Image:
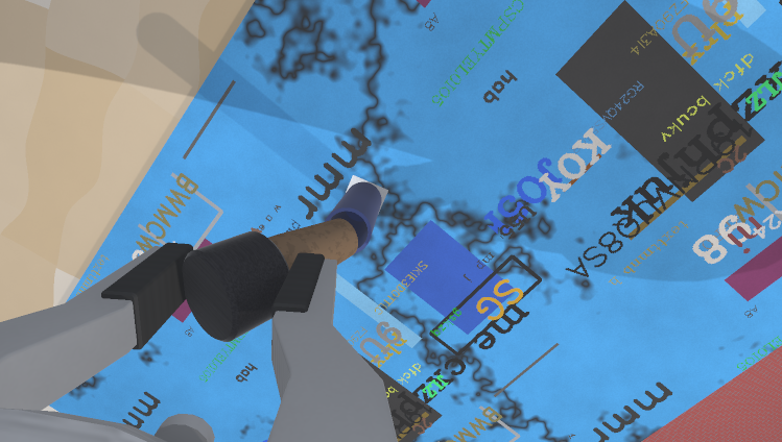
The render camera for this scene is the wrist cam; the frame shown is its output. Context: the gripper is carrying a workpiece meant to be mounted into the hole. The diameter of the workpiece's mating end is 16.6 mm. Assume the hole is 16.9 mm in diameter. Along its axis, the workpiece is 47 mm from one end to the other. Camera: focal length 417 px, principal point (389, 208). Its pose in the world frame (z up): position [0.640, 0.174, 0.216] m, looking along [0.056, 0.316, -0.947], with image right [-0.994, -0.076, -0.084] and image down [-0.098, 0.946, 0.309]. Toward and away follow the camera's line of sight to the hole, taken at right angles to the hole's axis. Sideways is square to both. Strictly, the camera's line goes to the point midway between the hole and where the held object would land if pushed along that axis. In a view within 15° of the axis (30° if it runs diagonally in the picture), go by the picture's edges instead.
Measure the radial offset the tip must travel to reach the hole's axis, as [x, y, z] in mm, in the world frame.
[3.3, 8.4, 0.8]

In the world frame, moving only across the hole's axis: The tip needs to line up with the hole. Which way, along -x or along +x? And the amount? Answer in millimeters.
+x, 3.3 mm

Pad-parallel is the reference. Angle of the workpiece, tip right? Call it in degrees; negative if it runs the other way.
37

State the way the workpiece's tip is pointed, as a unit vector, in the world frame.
[-0.53, -0.04, -0.85]

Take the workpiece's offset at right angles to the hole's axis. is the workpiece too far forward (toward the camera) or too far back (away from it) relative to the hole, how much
too far forward, 9.0 mm

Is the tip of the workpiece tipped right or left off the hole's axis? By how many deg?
Right, 28 deg

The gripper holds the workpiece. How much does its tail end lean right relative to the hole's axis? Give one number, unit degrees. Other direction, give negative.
-28

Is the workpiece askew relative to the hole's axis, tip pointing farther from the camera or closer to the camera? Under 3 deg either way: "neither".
Closer

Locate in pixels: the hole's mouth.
(347, 231)

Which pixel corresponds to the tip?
(343, 237)

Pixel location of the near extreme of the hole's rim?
(356, 213)

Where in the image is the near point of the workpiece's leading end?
(347, 221)

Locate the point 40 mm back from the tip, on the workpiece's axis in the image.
(231, 286)

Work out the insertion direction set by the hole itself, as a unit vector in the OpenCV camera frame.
[0.05, -0.23, 0.97]

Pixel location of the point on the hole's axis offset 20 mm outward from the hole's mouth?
(338, 247)

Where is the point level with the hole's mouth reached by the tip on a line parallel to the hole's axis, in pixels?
(356, 212)
